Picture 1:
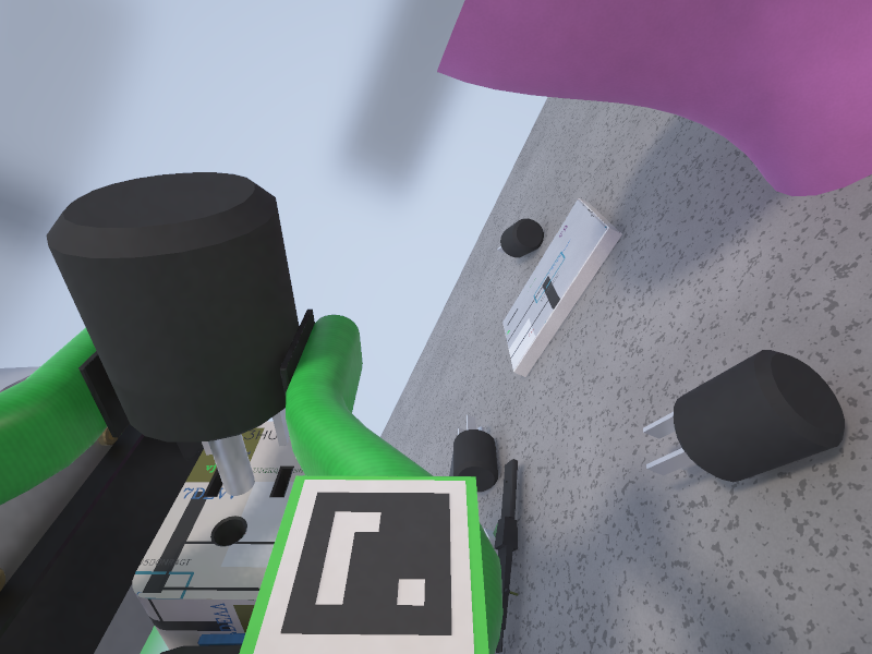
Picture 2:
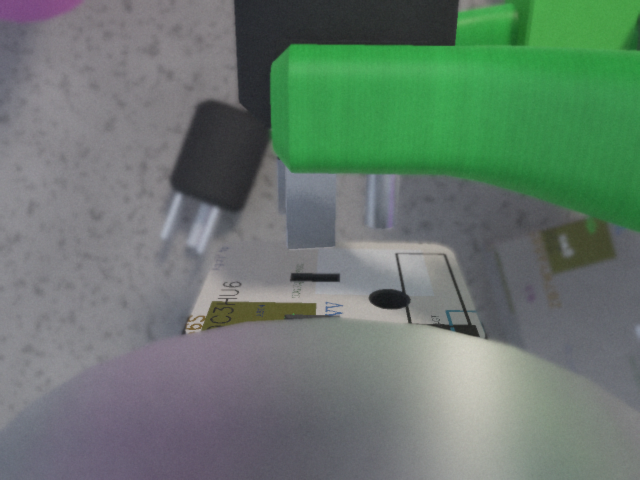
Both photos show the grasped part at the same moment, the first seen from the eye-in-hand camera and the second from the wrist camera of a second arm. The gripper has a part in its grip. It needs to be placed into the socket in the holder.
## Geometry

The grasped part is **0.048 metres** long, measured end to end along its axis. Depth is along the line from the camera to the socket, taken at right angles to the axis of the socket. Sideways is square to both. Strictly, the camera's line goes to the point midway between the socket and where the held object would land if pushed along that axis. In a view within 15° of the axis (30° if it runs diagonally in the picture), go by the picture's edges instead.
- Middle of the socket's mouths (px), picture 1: [240, 502]
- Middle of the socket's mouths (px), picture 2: [349, 298]
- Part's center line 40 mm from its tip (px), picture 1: [183, 252]
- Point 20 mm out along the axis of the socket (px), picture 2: [352, 165]

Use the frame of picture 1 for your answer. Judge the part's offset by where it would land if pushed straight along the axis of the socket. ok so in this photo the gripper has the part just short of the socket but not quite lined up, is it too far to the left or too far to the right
too far to the right

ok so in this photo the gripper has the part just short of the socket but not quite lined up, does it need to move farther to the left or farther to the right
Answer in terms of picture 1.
farther to the left
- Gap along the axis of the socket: 10.0 mm
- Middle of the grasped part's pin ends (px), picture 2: [340, 227]
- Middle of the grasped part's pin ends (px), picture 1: [246, 459]
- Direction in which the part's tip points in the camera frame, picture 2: [-0.01, 0.91, 0.42]
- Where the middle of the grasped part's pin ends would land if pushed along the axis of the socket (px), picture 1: [257, 496]

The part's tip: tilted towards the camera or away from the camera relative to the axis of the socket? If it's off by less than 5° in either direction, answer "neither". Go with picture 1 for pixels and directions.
neither

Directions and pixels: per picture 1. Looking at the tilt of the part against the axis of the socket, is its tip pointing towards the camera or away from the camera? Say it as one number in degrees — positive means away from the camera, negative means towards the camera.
0

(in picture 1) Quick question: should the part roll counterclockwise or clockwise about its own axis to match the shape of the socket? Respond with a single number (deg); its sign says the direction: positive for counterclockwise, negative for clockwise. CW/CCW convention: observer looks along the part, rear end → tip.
-10
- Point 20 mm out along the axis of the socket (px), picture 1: [214, 424]
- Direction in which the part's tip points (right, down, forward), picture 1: [0.00, 0.84, 0.54]
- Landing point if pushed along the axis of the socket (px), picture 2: [338, 289]
